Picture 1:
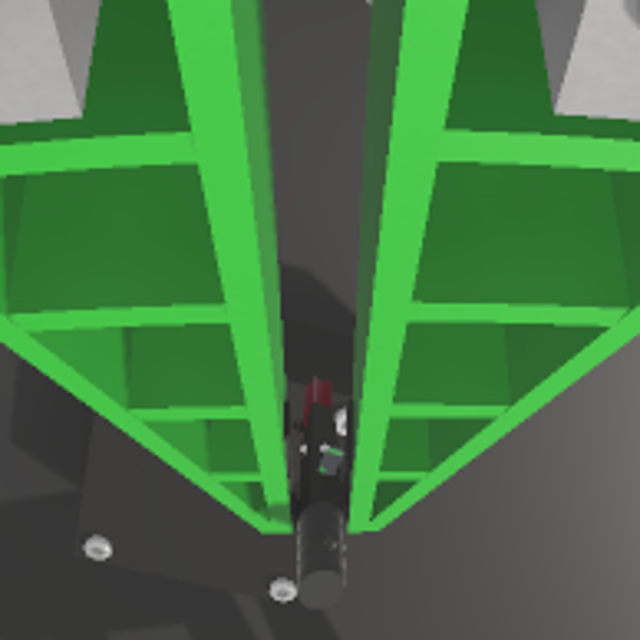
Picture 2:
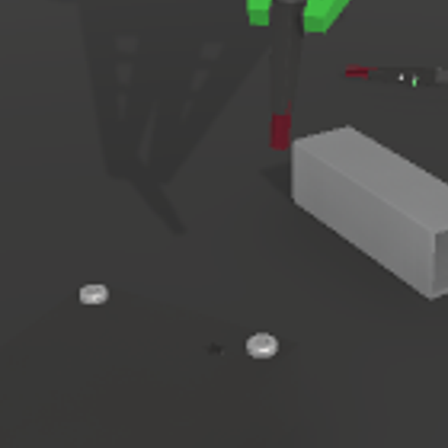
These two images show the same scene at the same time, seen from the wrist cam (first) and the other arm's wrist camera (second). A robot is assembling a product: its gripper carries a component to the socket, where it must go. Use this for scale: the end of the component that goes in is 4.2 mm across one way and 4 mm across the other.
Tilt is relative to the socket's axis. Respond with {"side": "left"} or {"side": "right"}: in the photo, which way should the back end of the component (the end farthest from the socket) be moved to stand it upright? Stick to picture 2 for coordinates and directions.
{"side": "left"}

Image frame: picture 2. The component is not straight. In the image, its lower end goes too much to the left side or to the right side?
left

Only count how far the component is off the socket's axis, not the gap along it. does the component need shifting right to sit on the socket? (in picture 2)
no

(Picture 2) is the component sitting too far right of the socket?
yes

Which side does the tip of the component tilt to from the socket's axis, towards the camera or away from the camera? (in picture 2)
Towards

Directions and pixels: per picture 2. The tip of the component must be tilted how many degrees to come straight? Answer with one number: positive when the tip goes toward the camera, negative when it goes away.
-4°

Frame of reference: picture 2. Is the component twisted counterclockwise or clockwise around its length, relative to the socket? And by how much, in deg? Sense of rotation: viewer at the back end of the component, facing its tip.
Hard to tell from this view: somewhere between 33° clockwise and 12° counterclockwise. I'd look again from closer, or from another side.

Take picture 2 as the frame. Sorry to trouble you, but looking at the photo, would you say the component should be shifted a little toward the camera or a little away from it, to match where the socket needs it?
toward

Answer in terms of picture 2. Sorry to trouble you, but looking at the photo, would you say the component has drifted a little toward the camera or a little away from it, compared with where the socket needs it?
away
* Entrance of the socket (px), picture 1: (301, 426)
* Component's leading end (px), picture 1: (318, 386)
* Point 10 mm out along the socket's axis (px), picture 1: (297, 459)
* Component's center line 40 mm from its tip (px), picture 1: (320, 559)
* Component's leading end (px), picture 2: (279, 147)
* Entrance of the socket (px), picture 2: (214, 349)
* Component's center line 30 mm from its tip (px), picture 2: (289, 12)
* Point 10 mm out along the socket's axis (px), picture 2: (211, 307)
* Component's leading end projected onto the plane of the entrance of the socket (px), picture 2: (282, 271)
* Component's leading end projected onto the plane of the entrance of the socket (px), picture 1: (330, 281)

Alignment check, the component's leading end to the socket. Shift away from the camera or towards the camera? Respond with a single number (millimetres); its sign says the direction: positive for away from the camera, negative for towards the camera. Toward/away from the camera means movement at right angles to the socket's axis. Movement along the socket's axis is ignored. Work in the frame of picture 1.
34.3

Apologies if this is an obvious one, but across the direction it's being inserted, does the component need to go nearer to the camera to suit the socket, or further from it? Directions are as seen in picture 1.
further
